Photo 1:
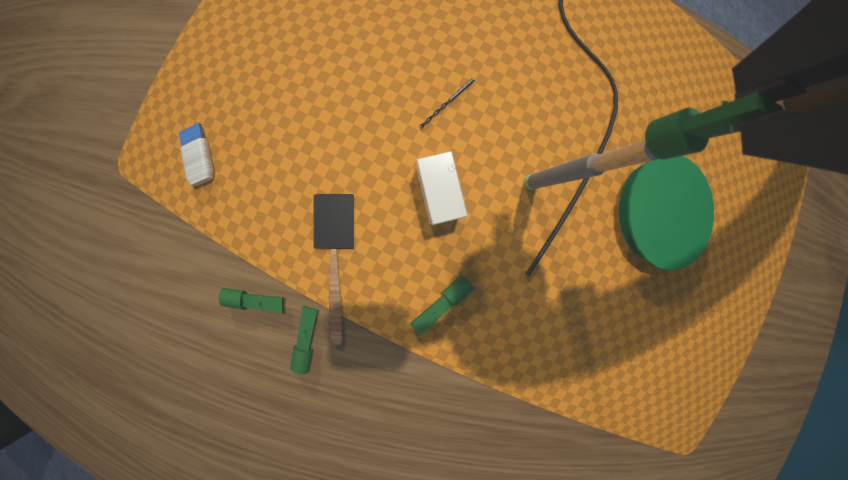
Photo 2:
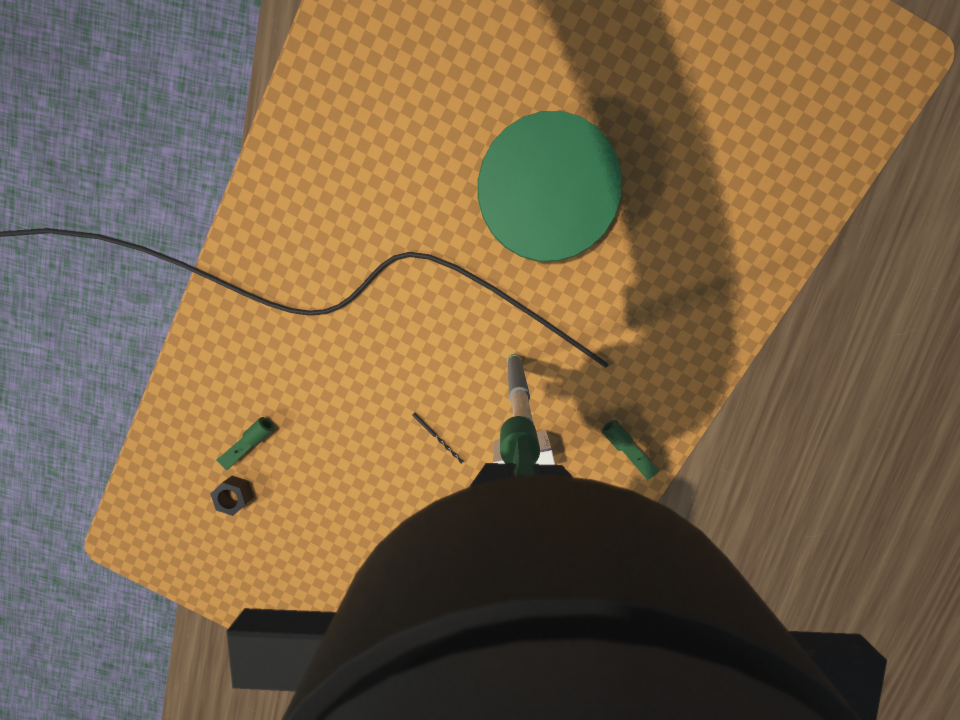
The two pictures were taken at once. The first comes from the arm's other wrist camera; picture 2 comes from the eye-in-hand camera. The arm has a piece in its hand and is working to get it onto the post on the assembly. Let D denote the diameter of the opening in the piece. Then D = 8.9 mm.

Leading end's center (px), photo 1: (660, 139)
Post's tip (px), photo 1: (653, 149)
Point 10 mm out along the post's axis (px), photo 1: (668, 145)
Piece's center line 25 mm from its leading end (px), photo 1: (705, 126)
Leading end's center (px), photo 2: (518, 433)
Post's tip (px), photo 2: (523, 425)
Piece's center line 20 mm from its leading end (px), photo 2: (520, 451)
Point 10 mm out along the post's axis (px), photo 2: (525, 433)
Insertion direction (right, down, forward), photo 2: [0.05, -0.17, 0.98]
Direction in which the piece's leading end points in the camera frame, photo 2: [0.05, -0.18, 0.98]
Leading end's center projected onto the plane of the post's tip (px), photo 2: (517, 427)
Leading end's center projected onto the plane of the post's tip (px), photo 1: (650, 142)
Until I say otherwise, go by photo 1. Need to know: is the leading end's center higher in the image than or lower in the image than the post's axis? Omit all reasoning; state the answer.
Higher
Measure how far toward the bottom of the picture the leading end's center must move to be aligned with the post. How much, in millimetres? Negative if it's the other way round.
2.8
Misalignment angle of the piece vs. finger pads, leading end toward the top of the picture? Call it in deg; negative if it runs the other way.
0
